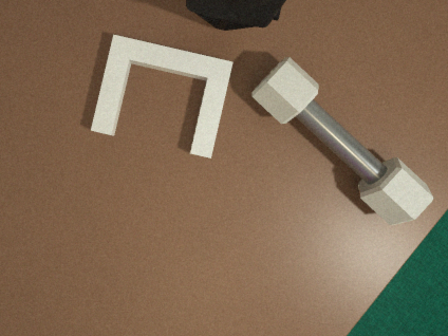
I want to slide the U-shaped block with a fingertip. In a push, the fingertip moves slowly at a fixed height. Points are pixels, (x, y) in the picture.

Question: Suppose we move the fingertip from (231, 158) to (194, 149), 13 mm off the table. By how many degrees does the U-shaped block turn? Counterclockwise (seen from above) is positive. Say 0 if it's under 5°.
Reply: -10
